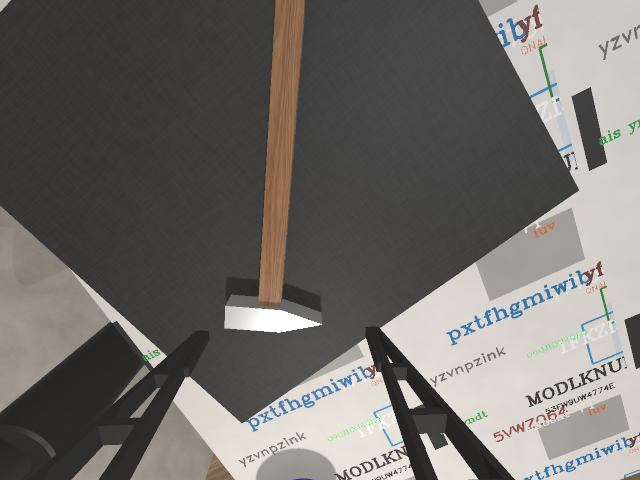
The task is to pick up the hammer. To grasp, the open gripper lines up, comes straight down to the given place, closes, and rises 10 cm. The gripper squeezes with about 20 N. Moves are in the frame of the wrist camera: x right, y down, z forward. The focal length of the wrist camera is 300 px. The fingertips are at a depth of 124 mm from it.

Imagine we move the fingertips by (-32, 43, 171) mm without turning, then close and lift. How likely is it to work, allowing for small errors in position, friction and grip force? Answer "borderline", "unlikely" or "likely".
unlikely
